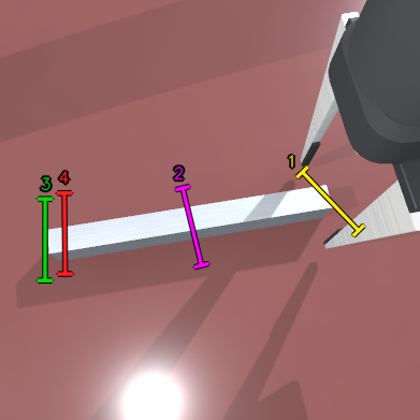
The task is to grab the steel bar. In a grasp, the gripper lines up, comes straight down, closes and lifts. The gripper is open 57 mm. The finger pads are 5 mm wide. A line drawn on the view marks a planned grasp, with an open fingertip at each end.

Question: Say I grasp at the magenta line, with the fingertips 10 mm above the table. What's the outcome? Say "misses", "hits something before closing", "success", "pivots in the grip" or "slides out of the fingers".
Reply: success
